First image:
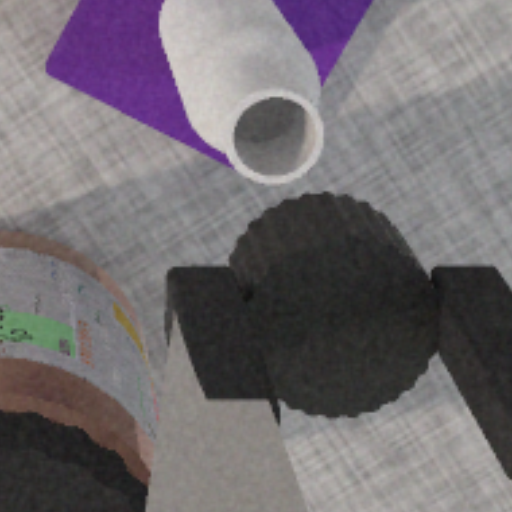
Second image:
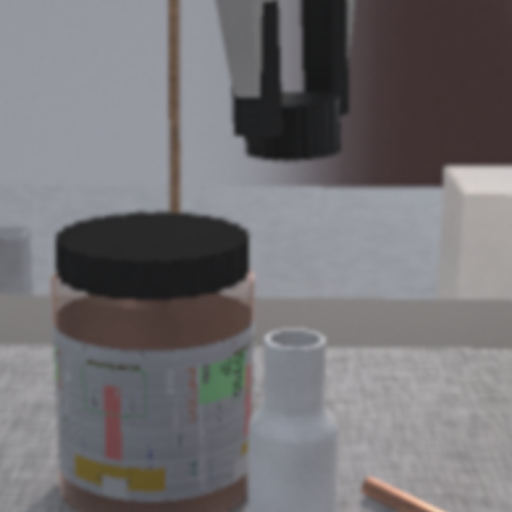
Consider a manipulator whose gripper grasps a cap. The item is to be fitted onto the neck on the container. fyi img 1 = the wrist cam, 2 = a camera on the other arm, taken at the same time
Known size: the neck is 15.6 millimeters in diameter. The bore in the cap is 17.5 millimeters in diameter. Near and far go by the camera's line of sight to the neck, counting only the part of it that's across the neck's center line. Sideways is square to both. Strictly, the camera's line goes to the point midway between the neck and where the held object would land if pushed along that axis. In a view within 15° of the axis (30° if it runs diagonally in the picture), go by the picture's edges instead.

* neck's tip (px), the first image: (274, 137)
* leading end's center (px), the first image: (318, 279)
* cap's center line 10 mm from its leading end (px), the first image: (336, 316)
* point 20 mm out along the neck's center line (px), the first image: (297, 181)
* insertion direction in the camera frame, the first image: [0.00, -0.21, 0.98]
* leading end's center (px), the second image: (293, 151)
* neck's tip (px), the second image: (295, 338)
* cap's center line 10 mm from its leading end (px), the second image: (292, 110)
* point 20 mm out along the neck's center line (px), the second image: (296, 262)
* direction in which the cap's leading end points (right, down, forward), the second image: [0.04, 0.96, 0.29]
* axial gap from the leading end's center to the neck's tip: 47.1 mm
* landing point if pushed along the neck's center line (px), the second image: (289, 334)
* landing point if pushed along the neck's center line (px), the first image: (260, 155)
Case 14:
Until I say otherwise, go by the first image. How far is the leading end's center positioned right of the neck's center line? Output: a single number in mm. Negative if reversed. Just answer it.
-3.2
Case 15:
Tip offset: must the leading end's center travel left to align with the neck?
no
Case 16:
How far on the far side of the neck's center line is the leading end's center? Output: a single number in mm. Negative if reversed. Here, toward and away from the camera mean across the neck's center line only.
1.7
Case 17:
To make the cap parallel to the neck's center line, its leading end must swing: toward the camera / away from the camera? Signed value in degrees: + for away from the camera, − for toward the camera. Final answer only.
2
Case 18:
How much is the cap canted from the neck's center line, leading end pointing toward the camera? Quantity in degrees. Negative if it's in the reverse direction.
2
